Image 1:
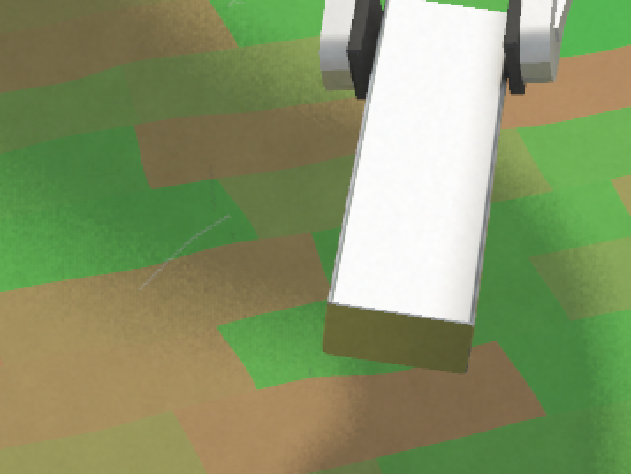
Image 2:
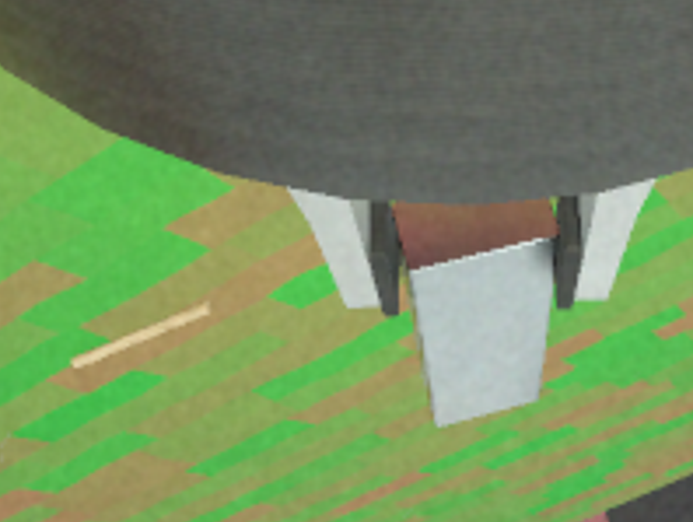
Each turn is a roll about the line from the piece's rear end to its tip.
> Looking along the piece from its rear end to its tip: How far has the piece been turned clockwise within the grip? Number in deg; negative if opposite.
-14
